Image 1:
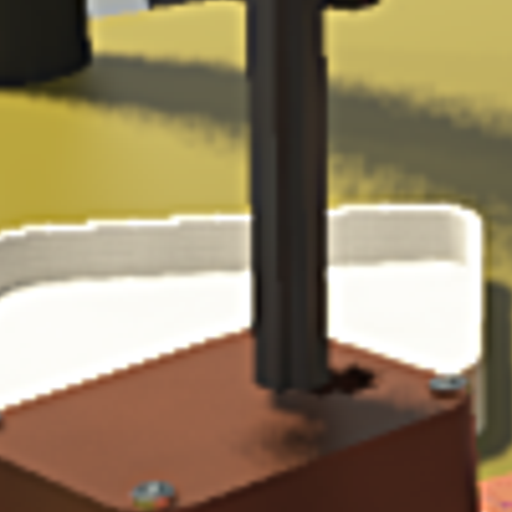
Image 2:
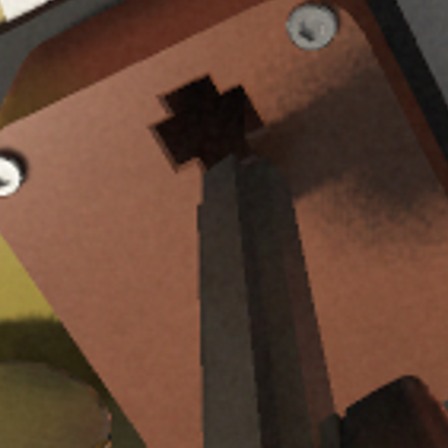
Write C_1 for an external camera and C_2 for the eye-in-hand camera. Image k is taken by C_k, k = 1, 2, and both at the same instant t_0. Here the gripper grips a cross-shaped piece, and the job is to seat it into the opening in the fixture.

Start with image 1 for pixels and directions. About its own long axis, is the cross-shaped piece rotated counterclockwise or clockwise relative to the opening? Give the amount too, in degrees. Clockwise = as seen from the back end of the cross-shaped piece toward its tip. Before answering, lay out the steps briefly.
Across its tip, its midline runs from (266, 373) to (316, 388)
Matched to the opening, that would run from (271, 371) to (312, 390)
So it's rolled about 10° counterclockwise
Answer: counterclockwise, 10°
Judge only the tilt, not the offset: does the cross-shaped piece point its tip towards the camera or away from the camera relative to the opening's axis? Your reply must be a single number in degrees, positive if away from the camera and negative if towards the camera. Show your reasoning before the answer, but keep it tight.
If it were straight, the cross-shaped piece would be seen about 70° from end-on
It's seen about 68° from end-on
Its back end leans 70 - 68 = 2° towards the camera, so its tip points away from the camera
Answer: 2
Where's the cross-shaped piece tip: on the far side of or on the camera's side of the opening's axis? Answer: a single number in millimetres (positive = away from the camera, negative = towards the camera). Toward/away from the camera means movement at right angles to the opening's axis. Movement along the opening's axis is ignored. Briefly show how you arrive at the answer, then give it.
Image 1: tip at (291, 381), opening at (339, 378)
Image 2: tip at (243, 193), opening at (209, 127)
Let g be the gap along the axis, d the offset away from image 1's camera, and s the offset to the right in image 1
s ≈ -7.7 mm
In image 1 it looks 0.3 mm out along the axis: 0.94 g + 0.34 d = 0.3
In image 2 it looks 5.3 mm across the axis (right is positive): -1.0 d + 0.1 s = 5.3
Solving: g = 2.5 mm, d = -6.1 mm
Answer: -6.1
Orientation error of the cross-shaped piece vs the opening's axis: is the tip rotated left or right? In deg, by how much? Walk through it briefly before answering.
Tip at (291, 381)
50 mm back along its center line: (286, 82)
If it were straight, that would be at (264, 80)
The difference has a component of 22.1 px right
At about 6.41 px/mm, that's 22.1 / 6.41 = 3.4 mm
Its back end leans asin(3.4 / 50) = 4° that way, so its tip points left
Answer: left, 4°
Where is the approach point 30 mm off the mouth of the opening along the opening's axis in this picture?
(324, 203)
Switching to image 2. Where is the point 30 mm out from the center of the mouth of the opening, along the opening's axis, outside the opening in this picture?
(200, 239)
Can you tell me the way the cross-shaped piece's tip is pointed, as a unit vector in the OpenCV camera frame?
[-0.05, -0.35, 0.93]
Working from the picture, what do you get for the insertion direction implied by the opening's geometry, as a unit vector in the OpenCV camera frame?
[0.00, -0.41, 0.91]
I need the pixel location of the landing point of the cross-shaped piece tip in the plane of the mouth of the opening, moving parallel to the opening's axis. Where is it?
(243, 184)
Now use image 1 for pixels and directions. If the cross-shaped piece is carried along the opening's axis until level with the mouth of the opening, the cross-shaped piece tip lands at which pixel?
(292, 395)
